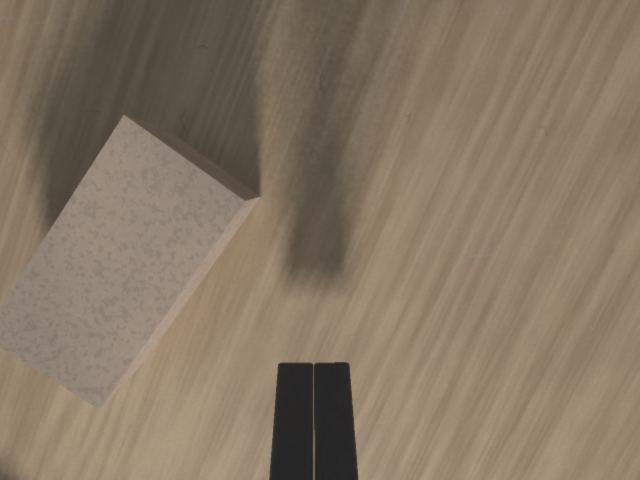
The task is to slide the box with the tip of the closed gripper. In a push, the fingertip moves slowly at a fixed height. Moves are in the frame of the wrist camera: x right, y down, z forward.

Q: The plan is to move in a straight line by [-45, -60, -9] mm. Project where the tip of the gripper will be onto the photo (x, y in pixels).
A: [147, 158]

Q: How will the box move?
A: It slides, and turns counterclockwise by about 50° (seen from above).

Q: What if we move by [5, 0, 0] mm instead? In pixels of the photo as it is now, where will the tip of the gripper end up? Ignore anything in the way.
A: [330, 369]
